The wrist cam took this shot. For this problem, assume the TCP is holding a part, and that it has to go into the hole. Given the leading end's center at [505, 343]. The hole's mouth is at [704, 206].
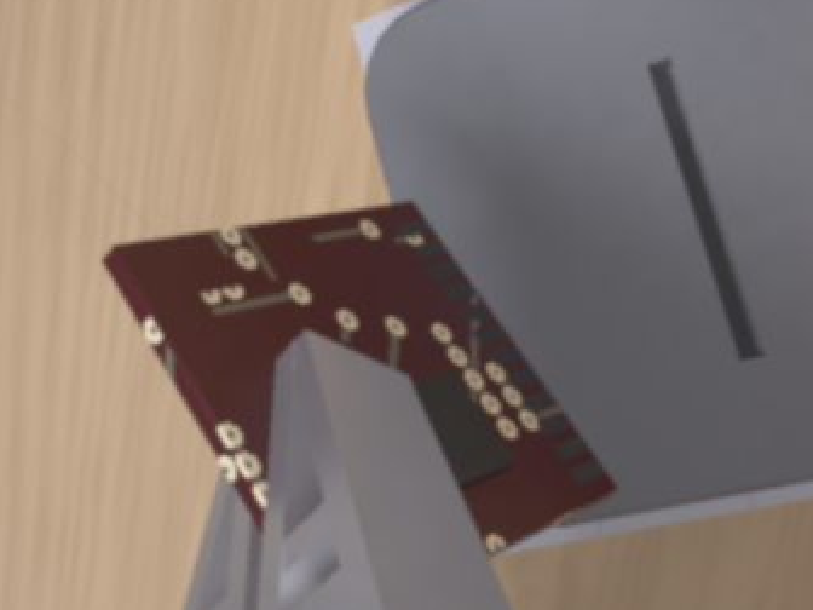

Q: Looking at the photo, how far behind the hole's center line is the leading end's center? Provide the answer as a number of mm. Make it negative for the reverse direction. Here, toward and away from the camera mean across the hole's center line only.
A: +9.4
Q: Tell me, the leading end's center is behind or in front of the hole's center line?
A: Behind
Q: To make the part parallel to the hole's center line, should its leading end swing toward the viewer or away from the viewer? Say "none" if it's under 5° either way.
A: Away
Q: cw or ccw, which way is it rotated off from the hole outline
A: ccw
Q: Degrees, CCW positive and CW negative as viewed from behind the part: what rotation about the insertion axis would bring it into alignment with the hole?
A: -23.8°
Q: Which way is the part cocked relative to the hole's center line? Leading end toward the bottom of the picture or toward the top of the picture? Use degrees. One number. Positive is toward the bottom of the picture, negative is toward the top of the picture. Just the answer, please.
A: -1.0
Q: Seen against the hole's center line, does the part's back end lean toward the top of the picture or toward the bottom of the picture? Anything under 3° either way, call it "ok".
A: ok
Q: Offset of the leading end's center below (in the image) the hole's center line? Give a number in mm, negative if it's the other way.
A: +7.3
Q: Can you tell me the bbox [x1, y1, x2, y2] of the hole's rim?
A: [647, 56, 764, 361]
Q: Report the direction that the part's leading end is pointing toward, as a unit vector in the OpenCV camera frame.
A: [0.65, -0.06, 0.75]
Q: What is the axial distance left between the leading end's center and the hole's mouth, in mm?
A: 25.6
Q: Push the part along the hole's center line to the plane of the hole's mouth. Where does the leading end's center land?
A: [624, 308]
